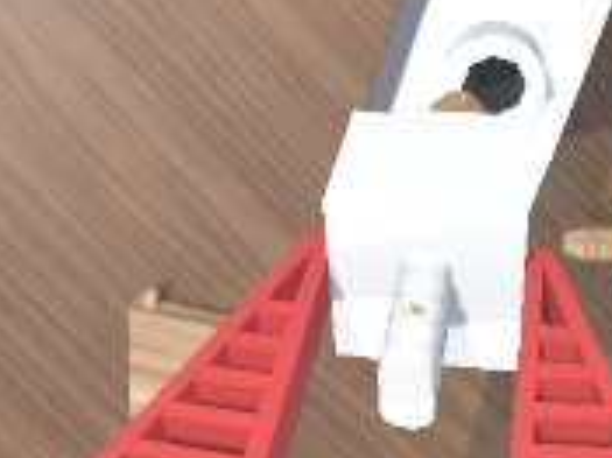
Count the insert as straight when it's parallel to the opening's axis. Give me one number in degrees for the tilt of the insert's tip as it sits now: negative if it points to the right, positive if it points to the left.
-4°
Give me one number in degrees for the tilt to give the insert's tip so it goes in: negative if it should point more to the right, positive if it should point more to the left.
+4°
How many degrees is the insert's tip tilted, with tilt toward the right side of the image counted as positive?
4°
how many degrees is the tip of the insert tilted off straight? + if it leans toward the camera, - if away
+10°
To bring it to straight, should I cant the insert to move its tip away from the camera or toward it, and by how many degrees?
Tip away from the camera, 10°
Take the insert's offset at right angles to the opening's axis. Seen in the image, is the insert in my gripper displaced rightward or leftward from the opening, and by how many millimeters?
Leftward, 7 mm
